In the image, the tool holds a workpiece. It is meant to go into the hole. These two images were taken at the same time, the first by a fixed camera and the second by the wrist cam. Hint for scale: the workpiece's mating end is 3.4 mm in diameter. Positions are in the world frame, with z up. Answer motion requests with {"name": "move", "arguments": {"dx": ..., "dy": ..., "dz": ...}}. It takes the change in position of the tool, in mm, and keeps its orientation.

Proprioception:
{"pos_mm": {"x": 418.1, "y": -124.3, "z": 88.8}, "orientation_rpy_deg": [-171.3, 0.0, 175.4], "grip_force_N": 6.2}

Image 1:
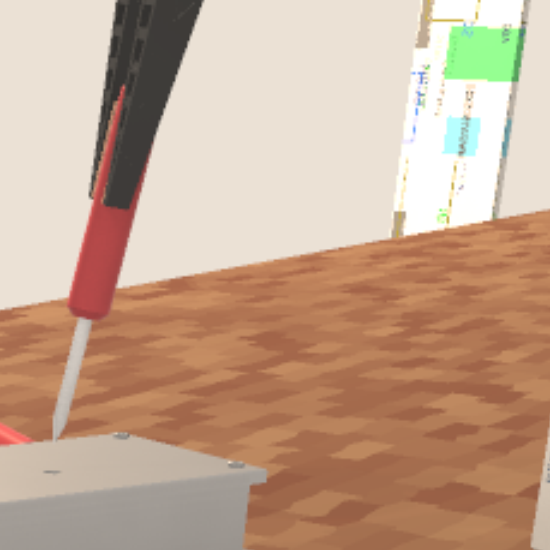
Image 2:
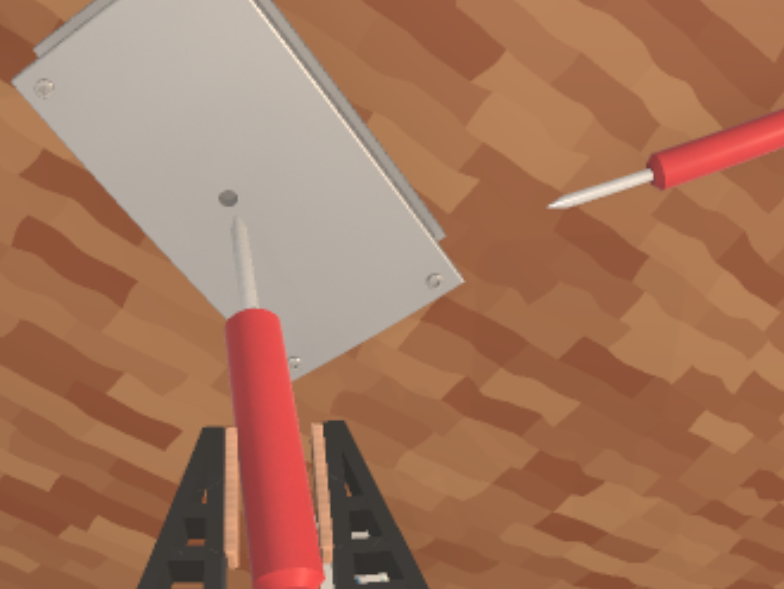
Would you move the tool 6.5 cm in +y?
{"name": "move", "arguments": {"dx": 0.0, "dy": 65.0, "dz": 0.0}}
